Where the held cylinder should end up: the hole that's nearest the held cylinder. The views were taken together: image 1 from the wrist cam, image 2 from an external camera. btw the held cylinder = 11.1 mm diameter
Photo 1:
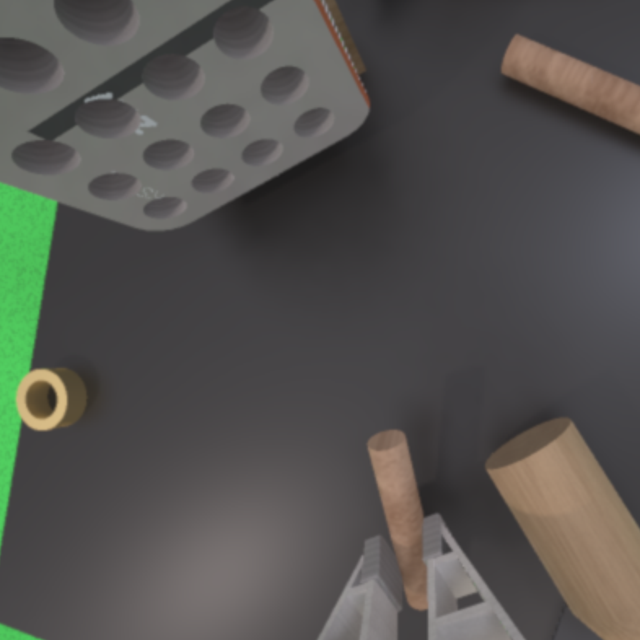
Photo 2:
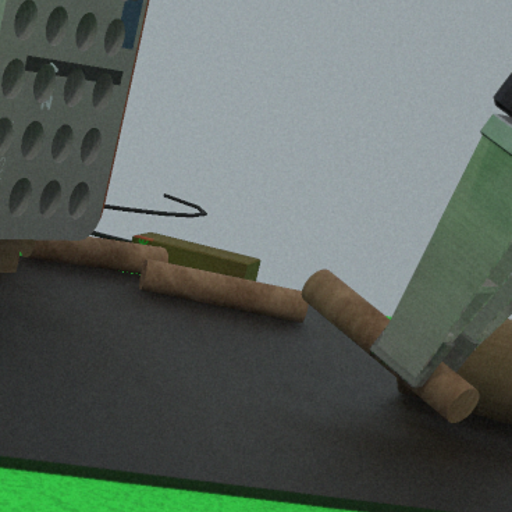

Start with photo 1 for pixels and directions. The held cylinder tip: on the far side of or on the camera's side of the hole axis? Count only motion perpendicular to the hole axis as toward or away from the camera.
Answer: Far side
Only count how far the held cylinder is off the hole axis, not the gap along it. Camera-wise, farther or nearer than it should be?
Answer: Farther
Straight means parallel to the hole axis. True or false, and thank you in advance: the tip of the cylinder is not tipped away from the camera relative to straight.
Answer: True
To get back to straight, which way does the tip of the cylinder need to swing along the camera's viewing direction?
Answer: Away from the camera
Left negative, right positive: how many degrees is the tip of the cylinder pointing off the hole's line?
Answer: 8°
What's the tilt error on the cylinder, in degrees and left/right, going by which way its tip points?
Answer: 8° right
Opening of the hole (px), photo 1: (262, 152)
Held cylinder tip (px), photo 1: (386, 440)
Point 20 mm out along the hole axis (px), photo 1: (287, 212)
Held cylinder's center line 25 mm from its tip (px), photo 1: (403, 511)
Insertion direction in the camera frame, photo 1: [-0.40, -0.91, 0.08]
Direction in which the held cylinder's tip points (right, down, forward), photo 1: [-0.19, -0.94, -0.28]
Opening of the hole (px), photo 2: (50, 198)
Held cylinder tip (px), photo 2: (316, 285)
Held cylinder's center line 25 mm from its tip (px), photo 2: (377, 335)
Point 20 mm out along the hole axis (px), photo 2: (104, 213)
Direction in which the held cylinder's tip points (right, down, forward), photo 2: [-0.49, -0.49, 0.72]
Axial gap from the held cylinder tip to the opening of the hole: 92.2 mm
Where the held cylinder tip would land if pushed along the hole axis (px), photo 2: (47, 209)
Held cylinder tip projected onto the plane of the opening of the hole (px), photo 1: (267, 159)
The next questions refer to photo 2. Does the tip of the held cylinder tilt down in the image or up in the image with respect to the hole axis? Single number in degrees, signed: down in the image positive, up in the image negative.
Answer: -20
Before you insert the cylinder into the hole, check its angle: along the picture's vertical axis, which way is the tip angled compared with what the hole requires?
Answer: Up
